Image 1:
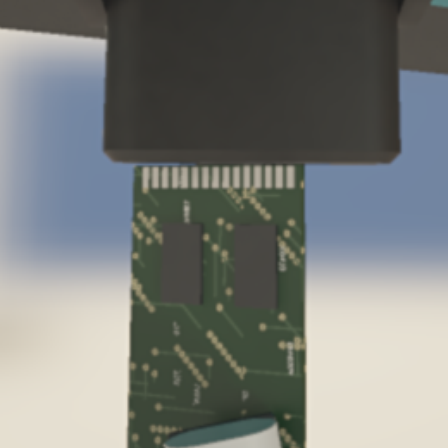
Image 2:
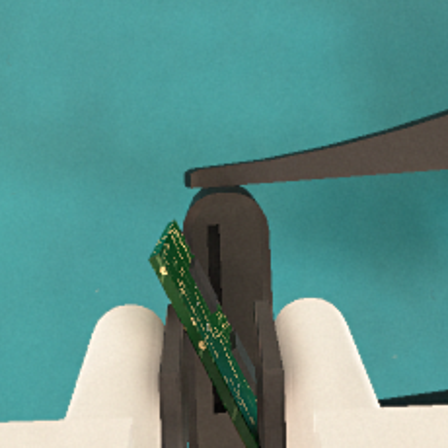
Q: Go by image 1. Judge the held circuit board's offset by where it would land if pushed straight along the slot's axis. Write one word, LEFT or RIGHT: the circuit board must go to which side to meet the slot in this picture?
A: RIGHT

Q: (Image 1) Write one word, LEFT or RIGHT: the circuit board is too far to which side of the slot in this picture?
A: LEFT
